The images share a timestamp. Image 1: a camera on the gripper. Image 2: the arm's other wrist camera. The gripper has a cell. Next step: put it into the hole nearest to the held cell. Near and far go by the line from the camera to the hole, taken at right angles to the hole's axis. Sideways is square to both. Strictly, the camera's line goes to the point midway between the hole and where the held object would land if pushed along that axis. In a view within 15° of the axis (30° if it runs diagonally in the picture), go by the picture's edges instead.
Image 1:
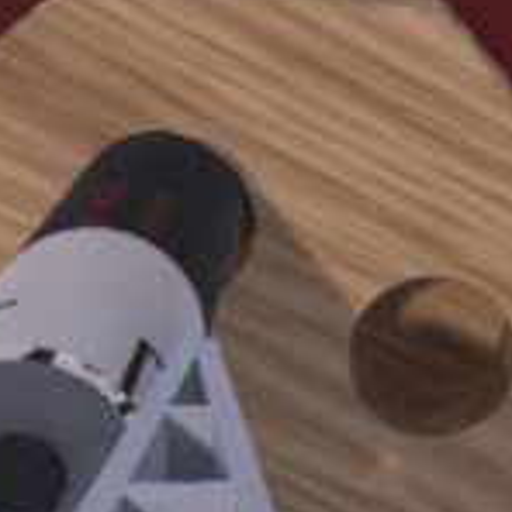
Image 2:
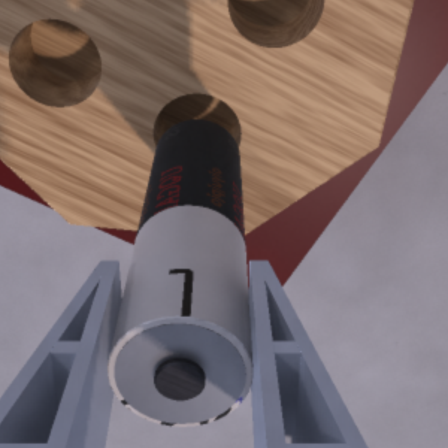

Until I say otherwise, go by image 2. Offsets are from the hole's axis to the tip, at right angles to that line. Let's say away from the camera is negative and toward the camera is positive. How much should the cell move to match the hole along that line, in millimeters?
+3.4 mm

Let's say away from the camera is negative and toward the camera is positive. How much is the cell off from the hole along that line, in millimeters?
-3.4 mm
